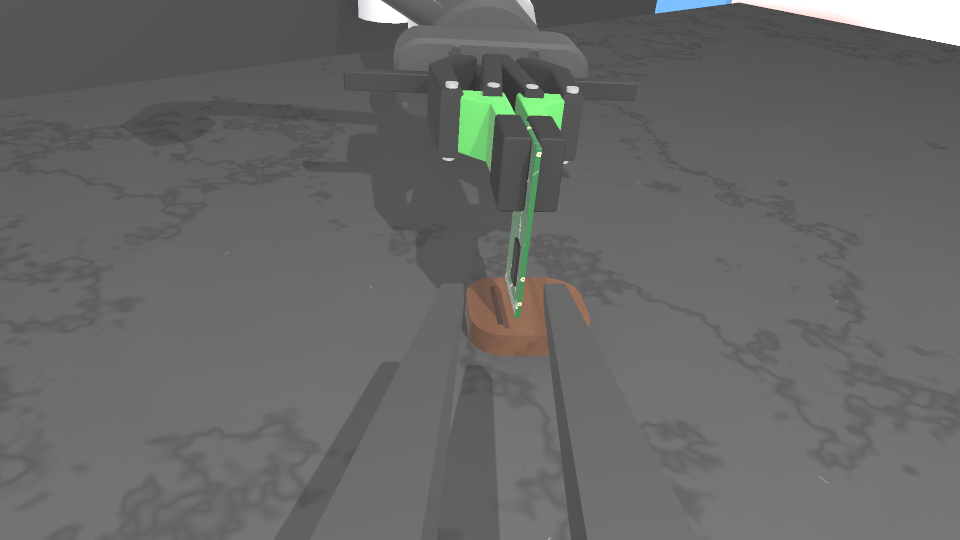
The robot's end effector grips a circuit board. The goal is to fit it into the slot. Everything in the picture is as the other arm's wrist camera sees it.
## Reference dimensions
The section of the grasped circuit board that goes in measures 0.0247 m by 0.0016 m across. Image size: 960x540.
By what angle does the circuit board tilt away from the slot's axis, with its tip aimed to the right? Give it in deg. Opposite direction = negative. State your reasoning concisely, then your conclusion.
Tip at [512, 298]
50 mm back along its center line: [528, 166]
If it were straight, that would be at [526, 166]
The difference has a component of 1.3 px to the right
At about 3.16 px/mm, that's 1.3 / 3.16 = 0.4 mm
Its rear end leans asin(0.4 / 50) = 0° that way
=> 0
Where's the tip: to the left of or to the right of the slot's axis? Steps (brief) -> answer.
Tip at [512, 298], slot at [496, 304]
Gap along the axis ≈ 7.8 mm
Pushed straight in, it lands at [510, 316]
Its miss has a component of 14.9 px to the right
Scale that way ≈ 2.74 px/mm
Offset = 14.9 / 2.74 = 5.4 mm
=> Right
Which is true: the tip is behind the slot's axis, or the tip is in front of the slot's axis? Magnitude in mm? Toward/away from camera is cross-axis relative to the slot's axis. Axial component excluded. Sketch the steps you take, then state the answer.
Tip at [512, 298], slot at [496, 304]
Gap along the axis ≈ 7.8 mm
Pushed straight in, it lands at [510, 316]
Its miss has a component of 10.0 px toward the viewer
Scale that way ≈ 1.55 px/mm
Offset = 10.0 / 1.55 = 6.5 mm
=> In front, 6.5 mm
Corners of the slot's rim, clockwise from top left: [489, 286], [494, 286], [503, 324], [497, 324]
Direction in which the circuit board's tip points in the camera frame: [-0.08, 0.86, 0.51]
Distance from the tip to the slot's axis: 8.4 mm
